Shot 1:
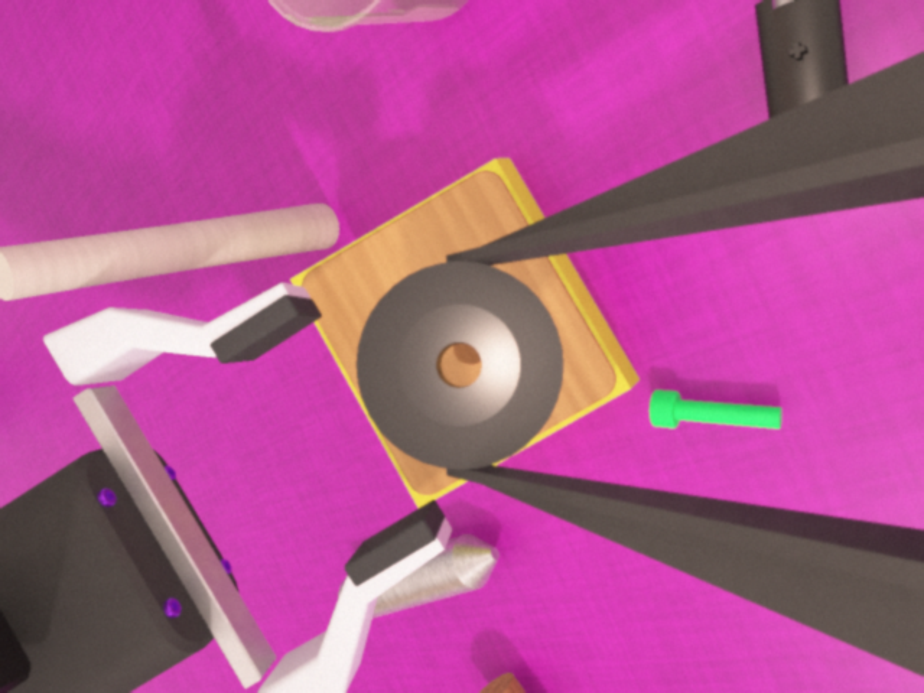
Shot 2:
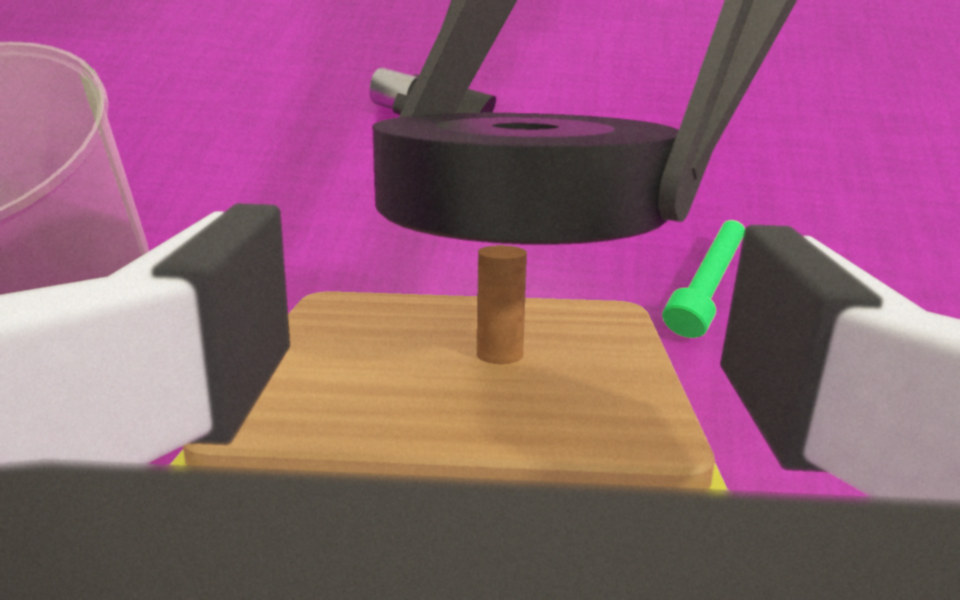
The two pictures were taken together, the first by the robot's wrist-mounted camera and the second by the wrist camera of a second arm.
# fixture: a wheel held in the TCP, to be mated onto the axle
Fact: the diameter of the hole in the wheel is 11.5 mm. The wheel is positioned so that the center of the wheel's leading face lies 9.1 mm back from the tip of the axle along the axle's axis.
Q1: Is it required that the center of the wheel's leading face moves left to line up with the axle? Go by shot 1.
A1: no
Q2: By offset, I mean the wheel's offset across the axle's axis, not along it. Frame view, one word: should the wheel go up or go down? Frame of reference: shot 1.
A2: up
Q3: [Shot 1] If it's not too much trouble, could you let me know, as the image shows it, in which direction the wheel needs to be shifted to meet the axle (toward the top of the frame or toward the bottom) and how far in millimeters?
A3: Toward the top of the frame, 4.8 mm
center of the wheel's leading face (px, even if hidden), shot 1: [462, 364]
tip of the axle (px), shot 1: [469, 348]
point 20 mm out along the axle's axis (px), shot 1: [465, 346]
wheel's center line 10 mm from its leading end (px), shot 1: [460, 364]
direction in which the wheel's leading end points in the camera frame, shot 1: [0.06, 0.03, 1.00]
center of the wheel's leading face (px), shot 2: [522, 208]
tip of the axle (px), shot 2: [502, 251]
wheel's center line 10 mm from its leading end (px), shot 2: [524, 150]
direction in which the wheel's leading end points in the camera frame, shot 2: [-0.01, 0.94, 0.33]
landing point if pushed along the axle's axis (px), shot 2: [520, 257]
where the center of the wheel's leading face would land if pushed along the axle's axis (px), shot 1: [464, 364]
